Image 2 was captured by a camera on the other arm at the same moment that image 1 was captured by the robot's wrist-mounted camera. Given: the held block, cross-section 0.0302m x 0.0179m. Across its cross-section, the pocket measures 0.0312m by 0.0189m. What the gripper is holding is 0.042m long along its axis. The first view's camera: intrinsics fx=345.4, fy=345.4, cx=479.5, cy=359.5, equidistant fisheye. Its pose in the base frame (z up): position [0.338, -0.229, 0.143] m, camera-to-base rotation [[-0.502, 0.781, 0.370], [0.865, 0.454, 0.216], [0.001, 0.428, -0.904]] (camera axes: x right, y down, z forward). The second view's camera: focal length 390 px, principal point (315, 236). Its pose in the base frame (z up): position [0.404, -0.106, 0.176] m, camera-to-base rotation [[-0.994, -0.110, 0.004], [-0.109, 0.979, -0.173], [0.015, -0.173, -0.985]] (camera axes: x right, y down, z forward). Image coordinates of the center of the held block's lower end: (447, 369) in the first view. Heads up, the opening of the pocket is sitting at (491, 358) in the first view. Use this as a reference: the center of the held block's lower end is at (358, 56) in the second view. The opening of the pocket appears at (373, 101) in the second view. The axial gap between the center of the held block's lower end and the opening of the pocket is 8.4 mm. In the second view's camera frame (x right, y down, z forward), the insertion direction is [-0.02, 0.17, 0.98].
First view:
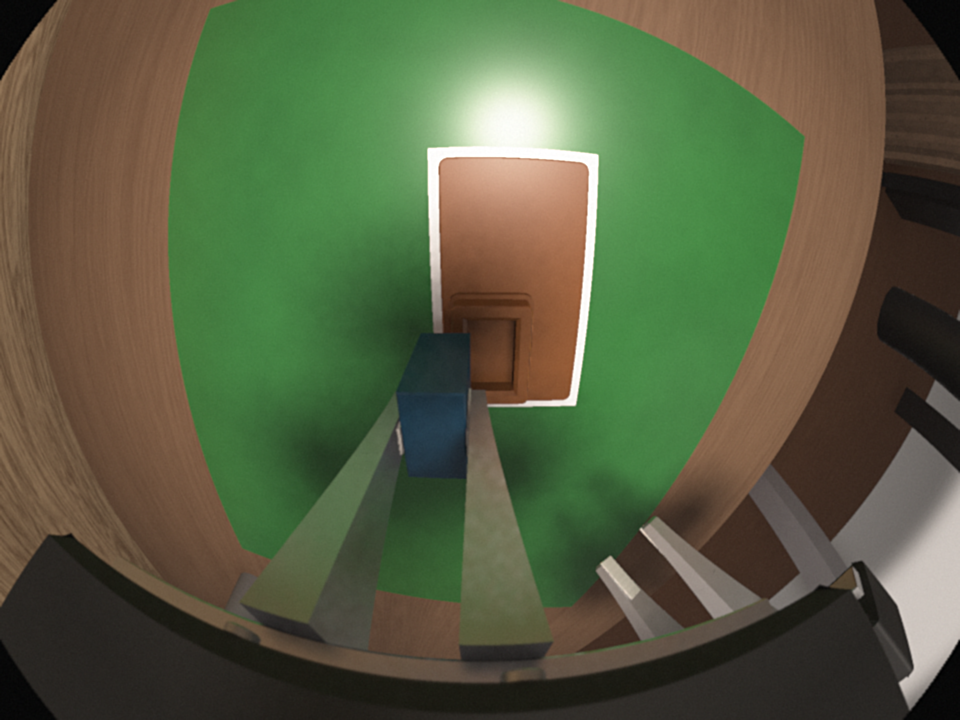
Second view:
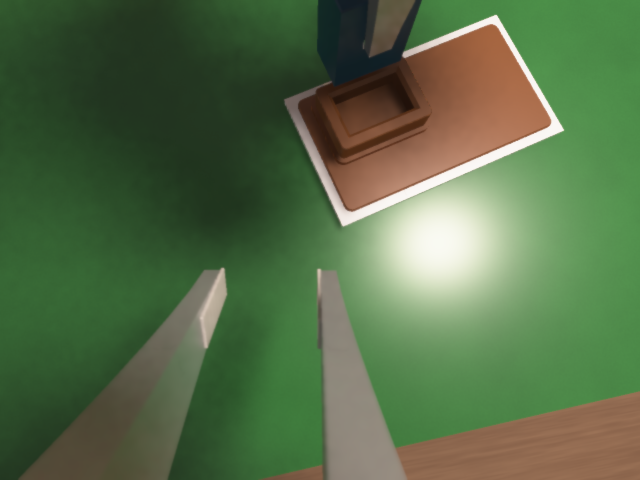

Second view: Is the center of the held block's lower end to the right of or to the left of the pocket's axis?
Left

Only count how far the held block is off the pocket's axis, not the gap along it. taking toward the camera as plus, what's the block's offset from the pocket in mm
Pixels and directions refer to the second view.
-13 mm

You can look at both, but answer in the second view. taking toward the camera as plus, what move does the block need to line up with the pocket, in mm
+13 mm

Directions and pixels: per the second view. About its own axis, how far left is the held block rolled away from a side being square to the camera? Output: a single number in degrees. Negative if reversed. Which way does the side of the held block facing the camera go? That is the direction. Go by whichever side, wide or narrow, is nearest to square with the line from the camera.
-33.8

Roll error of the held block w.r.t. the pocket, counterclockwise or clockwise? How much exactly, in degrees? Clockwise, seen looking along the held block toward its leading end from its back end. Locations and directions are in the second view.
0.5° clockwise

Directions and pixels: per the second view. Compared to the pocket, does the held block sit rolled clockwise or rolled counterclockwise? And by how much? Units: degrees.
0.5° clockwise

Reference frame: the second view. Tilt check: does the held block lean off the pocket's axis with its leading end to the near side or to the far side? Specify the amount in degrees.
0.0°
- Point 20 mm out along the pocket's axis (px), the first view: (493, 383)
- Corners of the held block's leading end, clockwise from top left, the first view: (422, 333), (469, 333), (469, 402), (427, 402)
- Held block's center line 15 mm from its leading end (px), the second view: (363, 32)
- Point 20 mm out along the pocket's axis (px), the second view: (382, 74)
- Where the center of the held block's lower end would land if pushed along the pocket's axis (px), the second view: (356, 68)
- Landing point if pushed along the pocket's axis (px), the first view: (448, 360)
